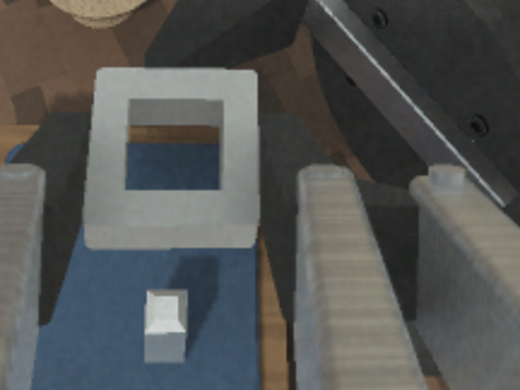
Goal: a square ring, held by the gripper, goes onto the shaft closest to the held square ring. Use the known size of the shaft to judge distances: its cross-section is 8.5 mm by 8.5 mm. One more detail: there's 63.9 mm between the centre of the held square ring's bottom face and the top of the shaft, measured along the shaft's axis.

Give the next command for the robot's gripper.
It's lined up and straight, so guide it straight on.
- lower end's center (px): (173, 168)
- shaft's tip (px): (166, 308)
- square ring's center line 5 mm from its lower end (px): (174, 154)
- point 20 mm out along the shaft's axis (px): (168, 272)
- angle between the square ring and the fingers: 39°
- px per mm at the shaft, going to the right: 4.9
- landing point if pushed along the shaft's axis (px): (167, 303)
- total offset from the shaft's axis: 0.9 mm
